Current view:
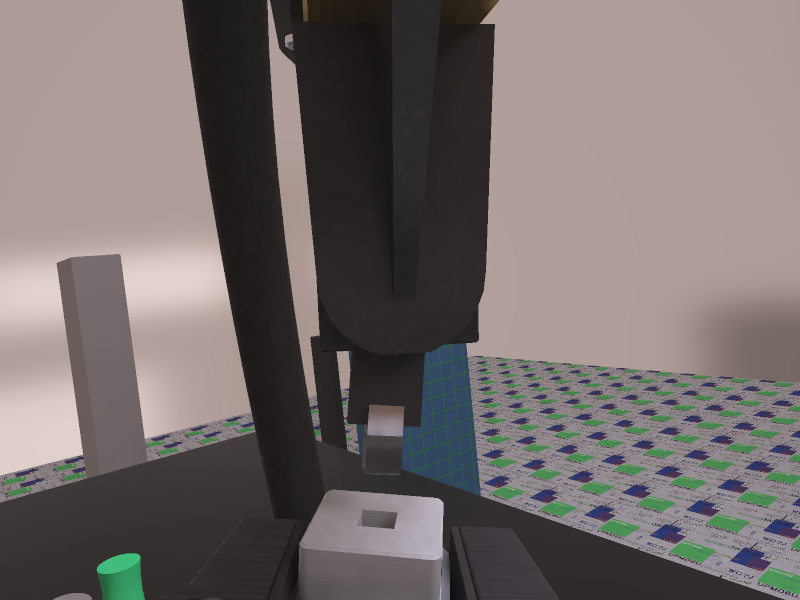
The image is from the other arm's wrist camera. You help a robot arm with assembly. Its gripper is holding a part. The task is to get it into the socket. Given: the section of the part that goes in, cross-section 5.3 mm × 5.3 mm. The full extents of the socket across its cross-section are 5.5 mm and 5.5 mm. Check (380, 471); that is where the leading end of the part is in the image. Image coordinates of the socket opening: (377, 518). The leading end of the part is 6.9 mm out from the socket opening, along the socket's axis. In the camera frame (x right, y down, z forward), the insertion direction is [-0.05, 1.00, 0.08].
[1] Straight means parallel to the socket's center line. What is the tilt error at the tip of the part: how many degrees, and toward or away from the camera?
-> 10° toward the camera
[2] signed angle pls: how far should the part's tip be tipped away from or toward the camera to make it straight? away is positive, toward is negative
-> +10°
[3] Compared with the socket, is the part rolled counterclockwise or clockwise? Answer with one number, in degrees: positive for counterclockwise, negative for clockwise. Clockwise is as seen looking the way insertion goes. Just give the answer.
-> 13
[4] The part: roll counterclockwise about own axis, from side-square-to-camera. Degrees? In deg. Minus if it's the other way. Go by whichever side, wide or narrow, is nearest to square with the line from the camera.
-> 8
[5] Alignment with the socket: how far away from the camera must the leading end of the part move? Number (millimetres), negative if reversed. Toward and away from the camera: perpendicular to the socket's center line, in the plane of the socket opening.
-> -1
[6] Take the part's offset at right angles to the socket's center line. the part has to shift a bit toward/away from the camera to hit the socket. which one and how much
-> toward, 1 mm
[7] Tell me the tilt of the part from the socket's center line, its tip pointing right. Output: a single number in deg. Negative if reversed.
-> -1
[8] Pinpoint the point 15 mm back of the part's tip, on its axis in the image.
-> (386, 370)
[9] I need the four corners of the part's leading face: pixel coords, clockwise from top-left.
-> (361, 467), (395, 468), (400, 475), (364, 474)
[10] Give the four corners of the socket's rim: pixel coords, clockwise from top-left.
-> (362, 509), (397, 512), (394, 528), (356, 525)
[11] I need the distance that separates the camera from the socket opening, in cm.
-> 9.4 cm
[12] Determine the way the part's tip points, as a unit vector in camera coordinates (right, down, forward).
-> [-0.06, 0.99, -0.09]
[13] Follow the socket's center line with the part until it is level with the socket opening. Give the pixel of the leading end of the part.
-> (378, 515)
